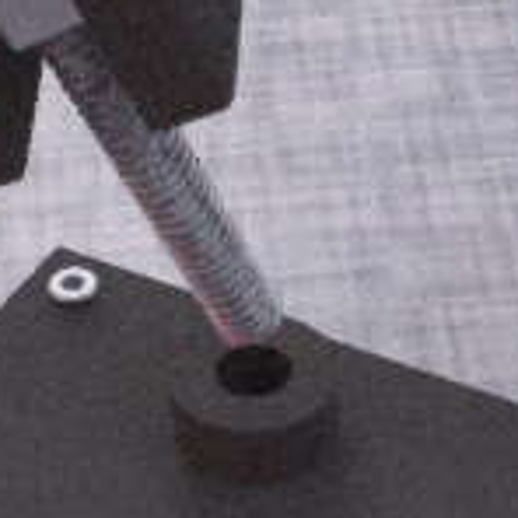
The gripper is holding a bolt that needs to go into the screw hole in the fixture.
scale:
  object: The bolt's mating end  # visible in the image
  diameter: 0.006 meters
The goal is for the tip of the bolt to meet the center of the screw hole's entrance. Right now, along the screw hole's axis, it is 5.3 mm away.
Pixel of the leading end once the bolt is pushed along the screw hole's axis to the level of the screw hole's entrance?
(255, 369)
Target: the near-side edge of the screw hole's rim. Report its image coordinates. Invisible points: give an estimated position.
(255, 397)
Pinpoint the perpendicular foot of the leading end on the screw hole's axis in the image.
(250, 321)
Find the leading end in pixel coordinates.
(252, 321)
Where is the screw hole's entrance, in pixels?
(253, 370)
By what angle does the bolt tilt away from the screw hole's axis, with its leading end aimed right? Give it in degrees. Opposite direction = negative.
22
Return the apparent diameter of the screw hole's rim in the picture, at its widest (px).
78 px
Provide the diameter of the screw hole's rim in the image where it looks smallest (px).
53 px
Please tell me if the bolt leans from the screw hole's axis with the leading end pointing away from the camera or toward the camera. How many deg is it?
away, 3°
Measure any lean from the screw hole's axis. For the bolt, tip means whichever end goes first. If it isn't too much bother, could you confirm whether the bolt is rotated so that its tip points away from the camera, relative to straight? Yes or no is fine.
Yes
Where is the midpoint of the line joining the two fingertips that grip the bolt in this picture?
(102, 59)
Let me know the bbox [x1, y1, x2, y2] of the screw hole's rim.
[214, 344, 292, 397]
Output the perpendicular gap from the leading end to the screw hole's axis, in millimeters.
0.2 mm
